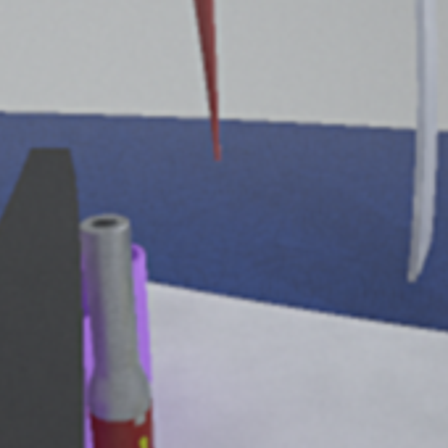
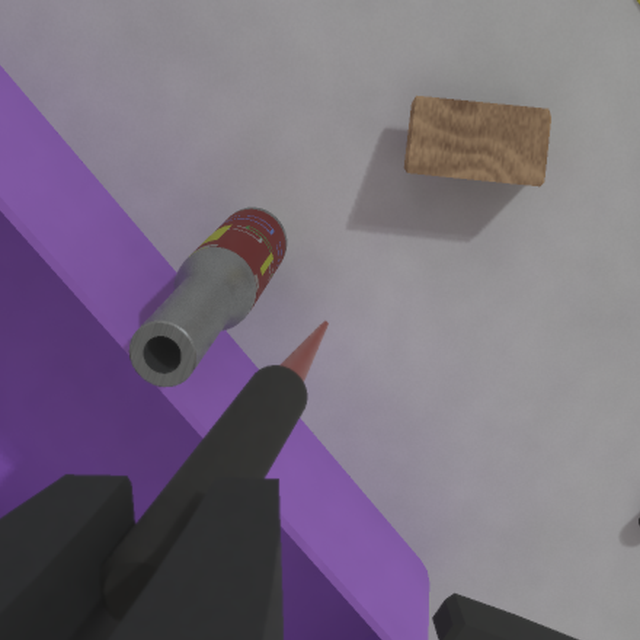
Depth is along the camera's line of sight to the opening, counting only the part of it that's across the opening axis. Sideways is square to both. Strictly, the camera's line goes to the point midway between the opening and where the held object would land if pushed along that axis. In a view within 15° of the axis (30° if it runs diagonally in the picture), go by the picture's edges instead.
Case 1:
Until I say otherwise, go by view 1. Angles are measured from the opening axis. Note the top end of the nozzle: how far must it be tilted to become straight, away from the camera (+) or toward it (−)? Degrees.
-4°
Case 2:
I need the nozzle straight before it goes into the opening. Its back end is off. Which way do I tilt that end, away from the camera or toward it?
Toward the camera.
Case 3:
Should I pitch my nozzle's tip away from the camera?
Yes.
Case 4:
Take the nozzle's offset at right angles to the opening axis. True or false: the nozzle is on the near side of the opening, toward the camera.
True
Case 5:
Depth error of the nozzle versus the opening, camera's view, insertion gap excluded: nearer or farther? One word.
nearer
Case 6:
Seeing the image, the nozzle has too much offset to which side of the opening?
The right
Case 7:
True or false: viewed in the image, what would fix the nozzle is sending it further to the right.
False
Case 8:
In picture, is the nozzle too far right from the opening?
Yes
